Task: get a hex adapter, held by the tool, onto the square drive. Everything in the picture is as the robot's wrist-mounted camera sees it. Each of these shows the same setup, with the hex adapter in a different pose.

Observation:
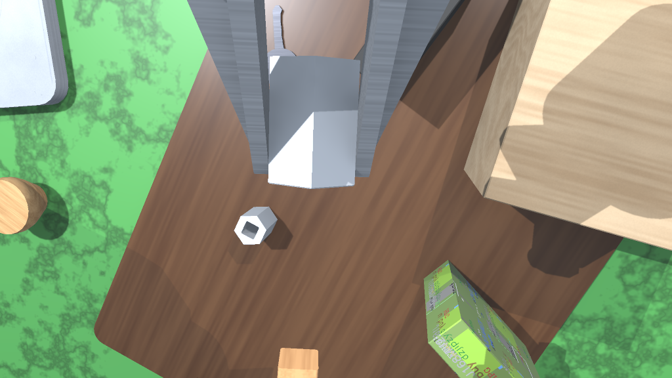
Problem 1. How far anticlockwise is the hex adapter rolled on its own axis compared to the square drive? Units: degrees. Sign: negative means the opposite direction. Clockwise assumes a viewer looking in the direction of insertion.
0
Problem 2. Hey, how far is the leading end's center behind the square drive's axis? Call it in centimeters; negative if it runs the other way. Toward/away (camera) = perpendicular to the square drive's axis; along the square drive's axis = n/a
0.70
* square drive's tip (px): (298, 358)
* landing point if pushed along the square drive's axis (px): (299, 344)

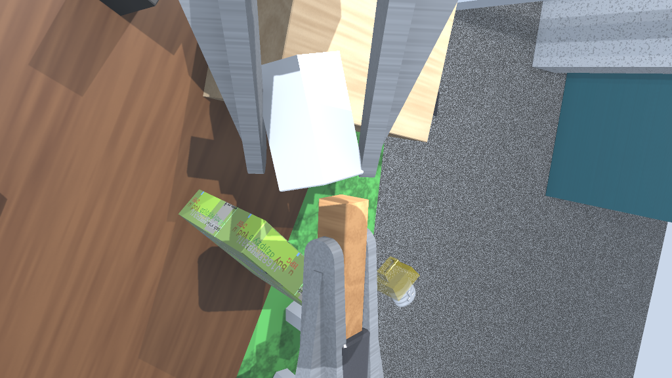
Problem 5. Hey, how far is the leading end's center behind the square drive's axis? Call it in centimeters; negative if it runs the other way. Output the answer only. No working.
-0.57
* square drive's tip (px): (343, 199)
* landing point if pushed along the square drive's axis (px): (319, 202)

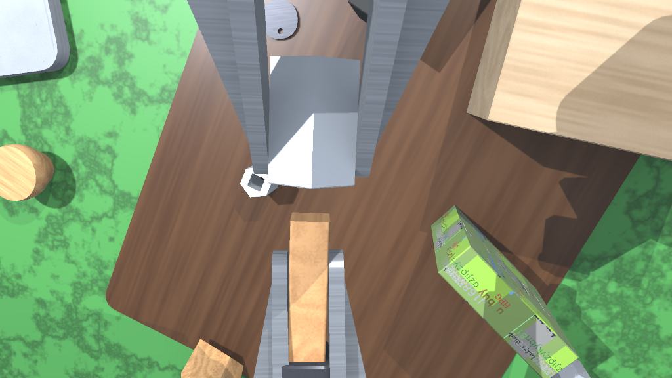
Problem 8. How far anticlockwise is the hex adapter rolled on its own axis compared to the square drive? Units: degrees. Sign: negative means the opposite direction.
0
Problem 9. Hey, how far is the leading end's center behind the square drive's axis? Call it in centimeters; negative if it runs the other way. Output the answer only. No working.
0.00
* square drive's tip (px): (310, 217)
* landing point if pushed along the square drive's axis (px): (310, 217)

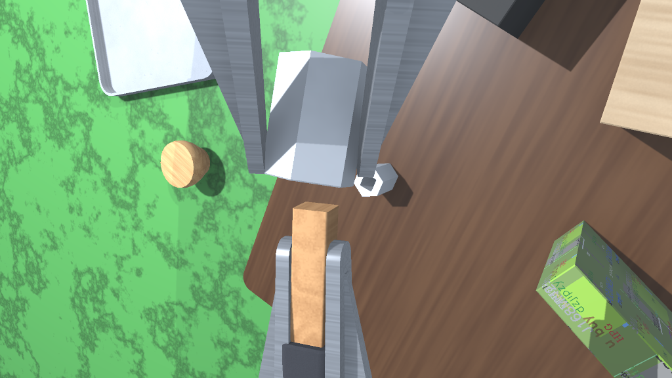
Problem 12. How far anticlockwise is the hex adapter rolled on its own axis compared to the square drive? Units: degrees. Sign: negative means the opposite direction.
1
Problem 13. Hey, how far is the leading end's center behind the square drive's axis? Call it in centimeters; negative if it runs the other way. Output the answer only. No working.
-0.63
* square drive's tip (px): (316, 206)
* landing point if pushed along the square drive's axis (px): (307, 211)

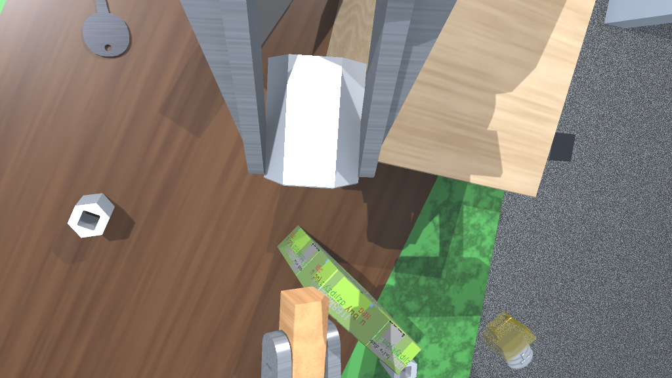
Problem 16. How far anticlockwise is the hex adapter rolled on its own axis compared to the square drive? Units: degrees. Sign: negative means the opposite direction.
0
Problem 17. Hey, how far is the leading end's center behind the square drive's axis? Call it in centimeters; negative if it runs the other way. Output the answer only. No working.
0.01
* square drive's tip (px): (304, 295)
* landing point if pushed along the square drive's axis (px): (304, 295)

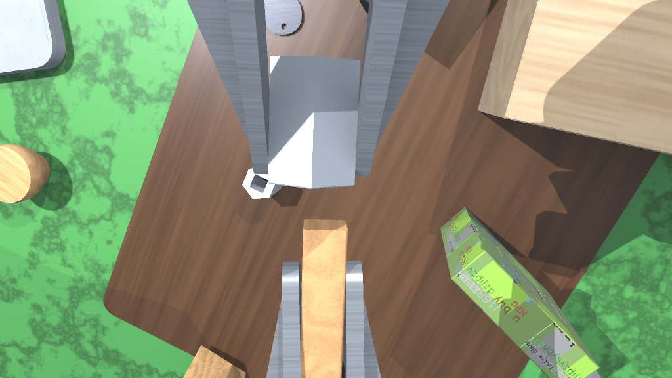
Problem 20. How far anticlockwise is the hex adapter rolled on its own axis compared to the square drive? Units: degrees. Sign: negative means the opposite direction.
0
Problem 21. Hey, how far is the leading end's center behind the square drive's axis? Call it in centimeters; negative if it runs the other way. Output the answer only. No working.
1.24
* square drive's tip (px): (325, 224)
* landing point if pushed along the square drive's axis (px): (310, 211)

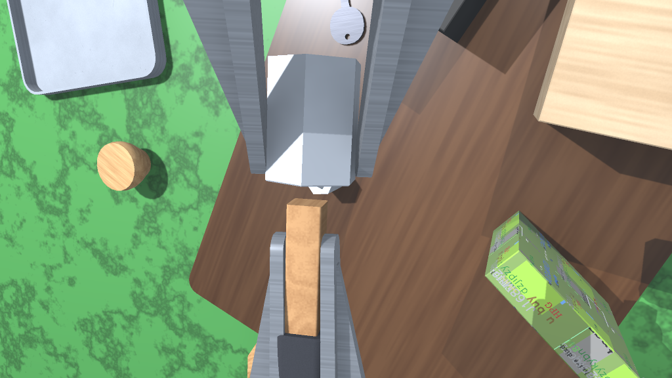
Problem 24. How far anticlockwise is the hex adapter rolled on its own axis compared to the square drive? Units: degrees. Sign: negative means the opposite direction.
0
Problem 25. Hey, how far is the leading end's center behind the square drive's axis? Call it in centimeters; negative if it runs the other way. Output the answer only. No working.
-1.23
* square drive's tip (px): (307, 202)
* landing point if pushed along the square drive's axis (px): (310, 212)

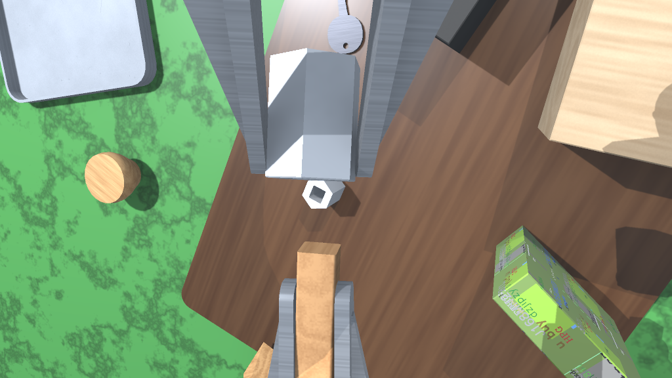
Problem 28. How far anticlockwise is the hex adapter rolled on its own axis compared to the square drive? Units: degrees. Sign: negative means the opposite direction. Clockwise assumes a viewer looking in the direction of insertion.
-1
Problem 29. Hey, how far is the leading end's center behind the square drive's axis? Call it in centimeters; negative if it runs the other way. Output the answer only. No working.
0.01
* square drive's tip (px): (319, 247)
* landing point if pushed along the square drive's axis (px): (309, 247)
